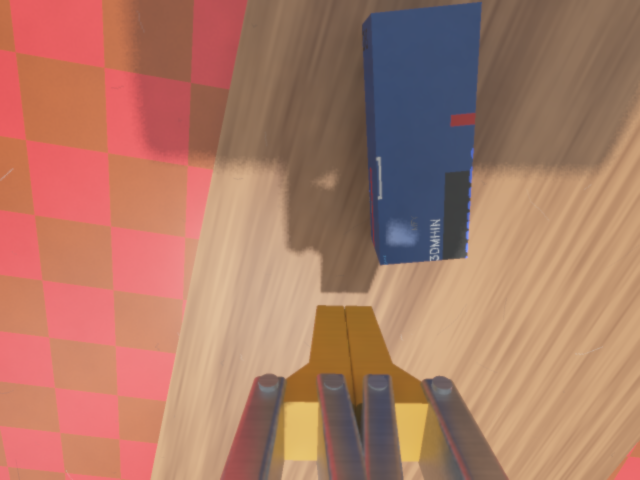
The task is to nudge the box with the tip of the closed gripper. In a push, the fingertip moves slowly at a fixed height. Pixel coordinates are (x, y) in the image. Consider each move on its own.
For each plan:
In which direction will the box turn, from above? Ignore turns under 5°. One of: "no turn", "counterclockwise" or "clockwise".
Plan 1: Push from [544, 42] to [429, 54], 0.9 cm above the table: counterclockwise
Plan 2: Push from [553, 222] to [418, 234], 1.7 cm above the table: clockwise
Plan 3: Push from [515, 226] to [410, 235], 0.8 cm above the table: clockwise
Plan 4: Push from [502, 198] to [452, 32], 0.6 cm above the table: counterclockwise
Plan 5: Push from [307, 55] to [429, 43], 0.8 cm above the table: clockwise
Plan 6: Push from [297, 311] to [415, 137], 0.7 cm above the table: counterclockwise
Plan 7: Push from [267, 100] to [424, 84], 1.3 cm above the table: clockwise
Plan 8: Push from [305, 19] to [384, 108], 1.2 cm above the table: clockwise
